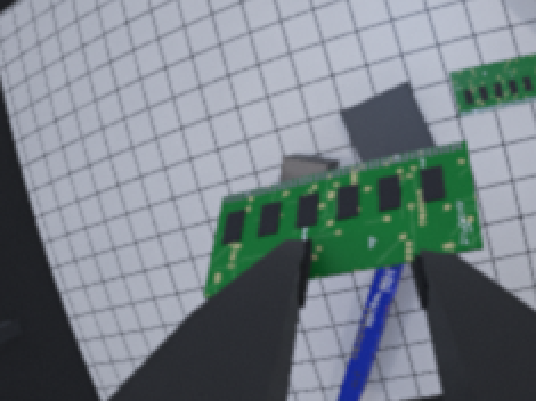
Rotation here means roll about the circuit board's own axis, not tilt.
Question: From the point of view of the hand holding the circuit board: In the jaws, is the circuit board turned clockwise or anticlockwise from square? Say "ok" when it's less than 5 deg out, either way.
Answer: Anticlockwise
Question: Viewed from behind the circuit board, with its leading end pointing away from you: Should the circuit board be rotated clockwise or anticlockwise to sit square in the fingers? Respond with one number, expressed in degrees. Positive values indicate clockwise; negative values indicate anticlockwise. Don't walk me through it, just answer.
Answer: 19.6
